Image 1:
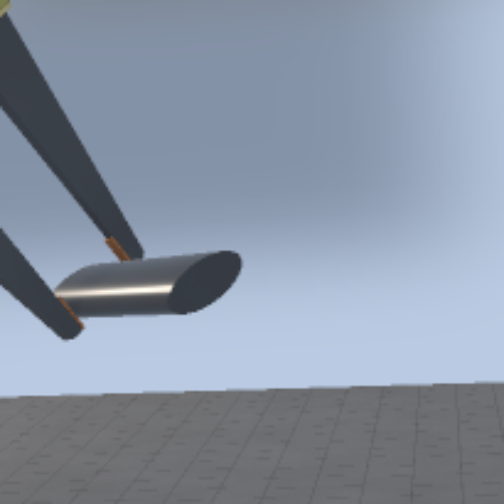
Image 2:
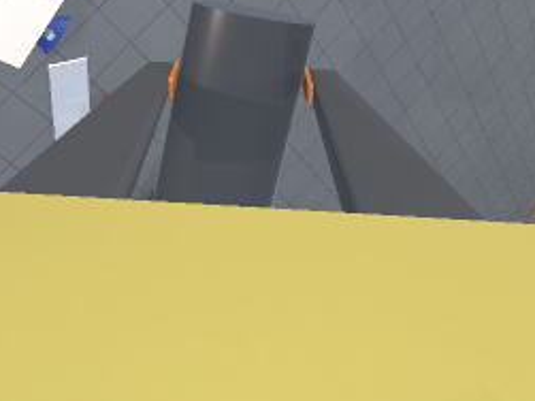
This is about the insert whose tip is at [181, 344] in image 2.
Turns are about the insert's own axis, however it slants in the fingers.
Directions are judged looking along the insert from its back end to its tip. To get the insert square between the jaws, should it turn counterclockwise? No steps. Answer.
no
